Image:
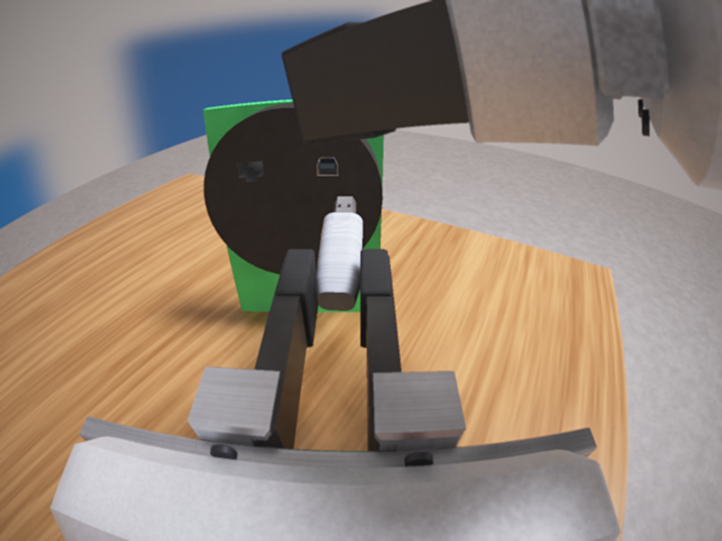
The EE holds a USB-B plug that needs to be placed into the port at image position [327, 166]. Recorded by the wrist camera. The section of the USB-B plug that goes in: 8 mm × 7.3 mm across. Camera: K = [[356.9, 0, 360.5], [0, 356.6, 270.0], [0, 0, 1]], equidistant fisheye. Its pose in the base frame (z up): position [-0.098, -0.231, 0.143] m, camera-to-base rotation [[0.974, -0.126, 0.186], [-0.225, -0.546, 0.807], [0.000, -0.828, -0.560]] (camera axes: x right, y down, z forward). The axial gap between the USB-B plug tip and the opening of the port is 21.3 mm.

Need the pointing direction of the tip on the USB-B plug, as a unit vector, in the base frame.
[0.25, 0.92, 0.29]
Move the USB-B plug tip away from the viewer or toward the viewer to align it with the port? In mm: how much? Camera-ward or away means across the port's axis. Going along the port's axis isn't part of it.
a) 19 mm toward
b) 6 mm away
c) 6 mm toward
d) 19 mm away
c
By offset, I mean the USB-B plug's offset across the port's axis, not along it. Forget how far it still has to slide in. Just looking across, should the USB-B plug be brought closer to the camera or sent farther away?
closer
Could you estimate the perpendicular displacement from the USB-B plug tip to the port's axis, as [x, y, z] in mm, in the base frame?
[-8.3, 1.9, 8.3]
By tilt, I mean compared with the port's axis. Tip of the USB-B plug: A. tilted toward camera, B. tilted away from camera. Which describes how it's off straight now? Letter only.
A
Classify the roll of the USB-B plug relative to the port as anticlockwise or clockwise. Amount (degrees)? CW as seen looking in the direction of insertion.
0°
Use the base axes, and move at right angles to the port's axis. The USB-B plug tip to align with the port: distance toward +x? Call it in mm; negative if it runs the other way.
-8
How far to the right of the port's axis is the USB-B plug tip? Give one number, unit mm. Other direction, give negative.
10
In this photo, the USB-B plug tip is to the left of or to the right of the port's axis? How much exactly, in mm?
10 mm right
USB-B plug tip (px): [345, 203]
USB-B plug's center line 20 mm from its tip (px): [341, 240]
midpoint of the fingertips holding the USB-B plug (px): [338, 277]
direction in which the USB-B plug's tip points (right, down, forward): [0.03, -0.78, 0.63]
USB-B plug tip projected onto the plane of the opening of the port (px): [347, 184]
